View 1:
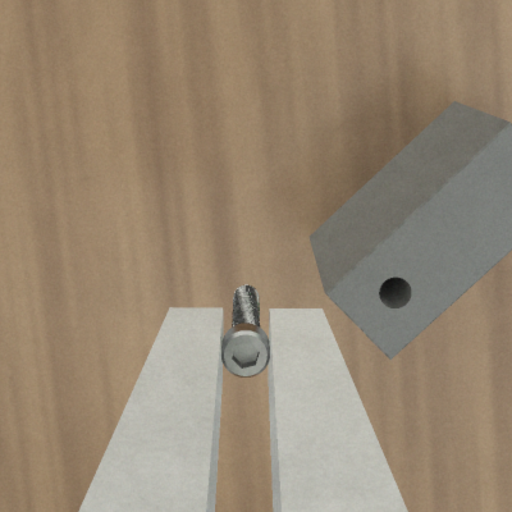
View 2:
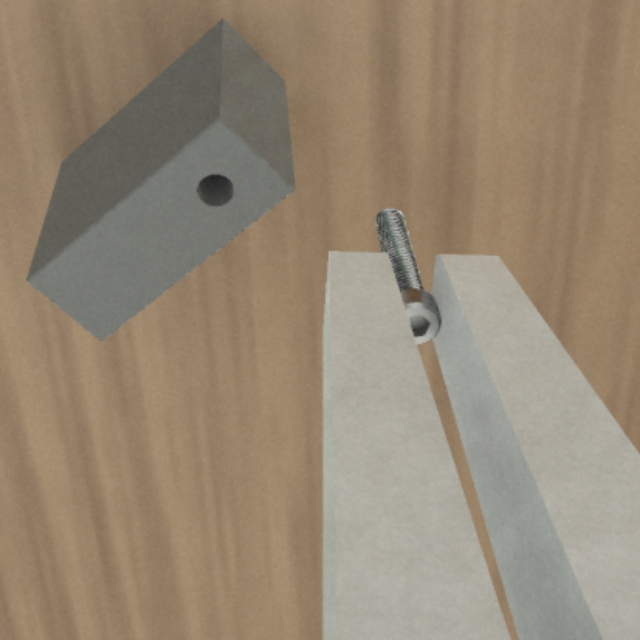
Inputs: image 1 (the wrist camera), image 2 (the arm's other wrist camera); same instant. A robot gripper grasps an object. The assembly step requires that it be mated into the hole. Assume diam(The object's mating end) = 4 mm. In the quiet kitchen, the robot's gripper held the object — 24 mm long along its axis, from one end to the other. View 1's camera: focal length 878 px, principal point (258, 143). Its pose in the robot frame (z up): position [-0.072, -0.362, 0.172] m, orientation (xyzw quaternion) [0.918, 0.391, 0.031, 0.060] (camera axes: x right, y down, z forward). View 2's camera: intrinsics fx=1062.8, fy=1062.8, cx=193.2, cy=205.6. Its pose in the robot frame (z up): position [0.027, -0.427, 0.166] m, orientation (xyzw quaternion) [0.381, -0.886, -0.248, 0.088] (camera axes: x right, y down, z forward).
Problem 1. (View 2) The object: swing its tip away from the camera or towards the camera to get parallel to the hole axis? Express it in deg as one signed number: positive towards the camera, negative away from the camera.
0
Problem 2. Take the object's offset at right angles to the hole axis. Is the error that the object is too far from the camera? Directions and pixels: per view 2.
Yes
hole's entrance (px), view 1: (395, 293)
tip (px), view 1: (246, 296)
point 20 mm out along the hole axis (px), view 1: (419, 337)
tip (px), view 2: (389, 219)
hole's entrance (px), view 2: (215, 190)
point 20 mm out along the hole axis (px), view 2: (212, 270)
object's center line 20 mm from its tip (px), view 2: (410, 307)
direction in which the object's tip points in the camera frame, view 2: [0.03, -0.51, 0.86]
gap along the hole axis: 5.3 mm
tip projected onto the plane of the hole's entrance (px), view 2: (384, 200)
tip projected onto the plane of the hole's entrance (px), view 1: (246, 286)
